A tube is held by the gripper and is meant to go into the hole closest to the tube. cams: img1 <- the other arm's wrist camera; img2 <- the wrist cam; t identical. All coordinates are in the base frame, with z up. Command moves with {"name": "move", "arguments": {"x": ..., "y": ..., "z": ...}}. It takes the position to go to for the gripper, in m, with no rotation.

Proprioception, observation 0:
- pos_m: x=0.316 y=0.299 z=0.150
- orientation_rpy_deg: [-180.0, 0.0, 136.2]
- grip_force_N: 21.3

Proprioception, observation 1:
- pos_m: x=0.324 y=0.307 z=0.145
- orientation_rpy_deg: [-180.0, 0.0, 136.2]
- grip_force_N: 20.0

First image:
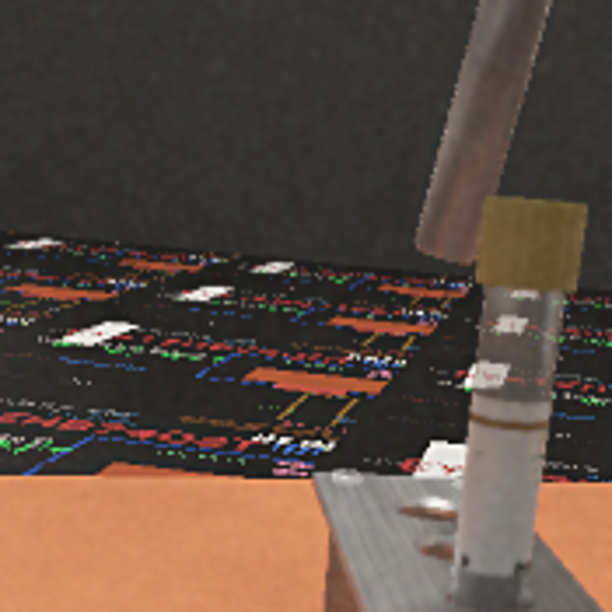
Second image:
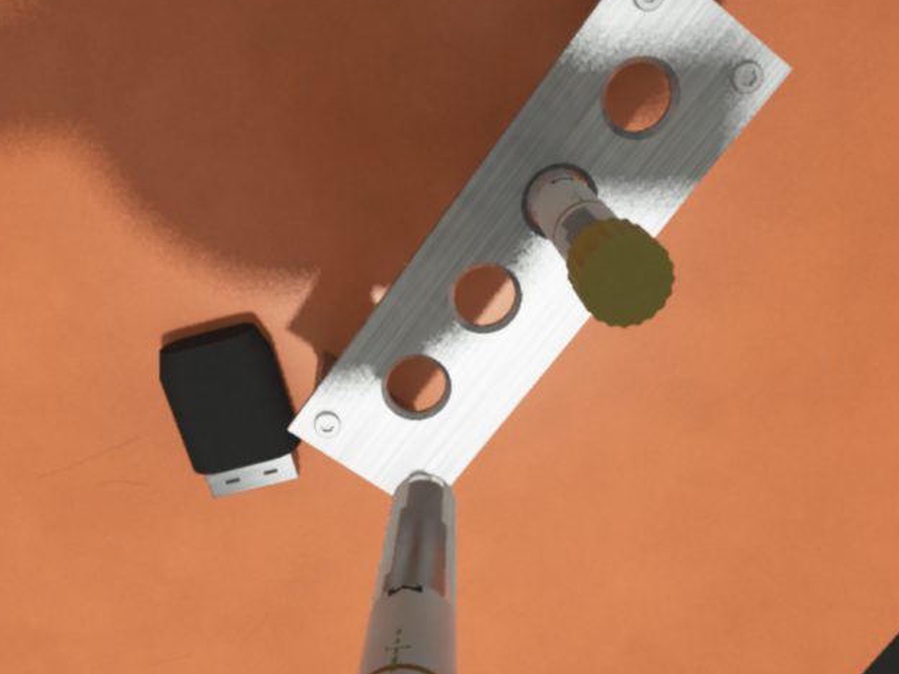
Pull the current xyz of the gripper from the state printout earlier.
x=0.324 y=0.307 z=0.145
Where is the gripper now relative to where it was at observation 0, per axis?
x=0.008 y=0.008 z=-0.005
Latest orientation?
[-180.0, 0.0, 136.2]
